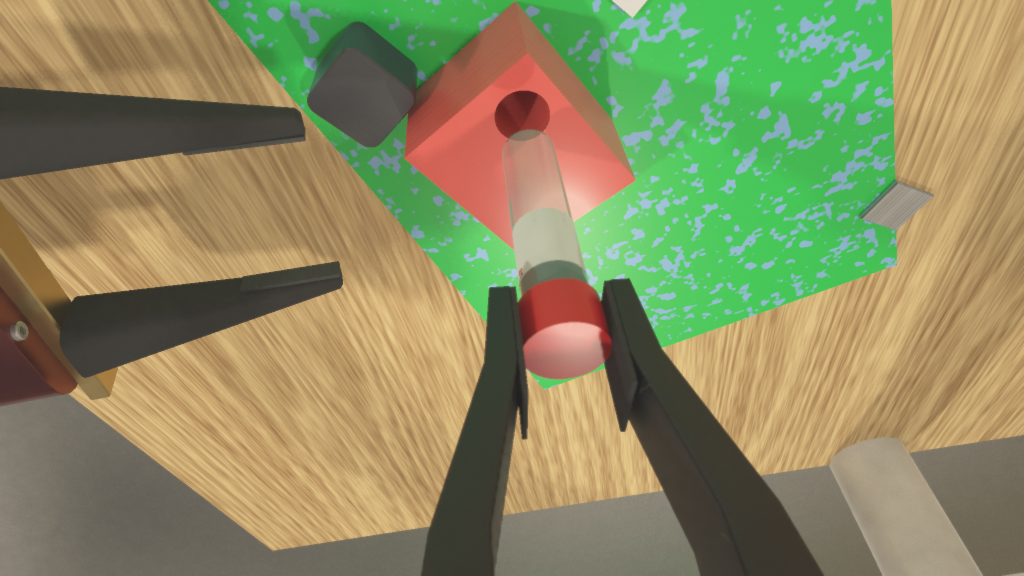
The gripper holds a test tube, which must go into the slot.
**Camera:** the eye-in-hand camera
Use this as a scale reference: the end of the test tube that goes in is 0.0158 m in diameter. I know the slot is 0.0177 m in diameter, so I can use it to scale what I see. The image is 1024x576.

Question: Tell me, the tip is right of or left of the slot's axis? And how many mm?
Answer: 0.2 mm left
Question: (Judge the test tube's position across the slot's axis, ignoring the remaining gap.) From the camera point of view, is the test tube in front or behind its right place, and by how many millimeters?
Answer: Behind, 0.9 mm
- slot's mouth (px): (522, 116)
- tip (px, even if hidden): (528, 151)
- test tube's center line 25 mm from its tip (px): (538, 203)
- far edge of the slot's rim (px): (526, 140)
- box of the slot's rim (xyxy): [494, 90, 550, 141]
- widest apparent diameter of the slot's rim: 56 px
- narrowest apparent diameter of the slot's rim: 50 px
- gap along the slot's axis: 18.5 mm
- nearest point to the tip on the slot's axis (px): (528, 148)
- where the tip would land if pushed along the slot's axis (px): (522, 119)
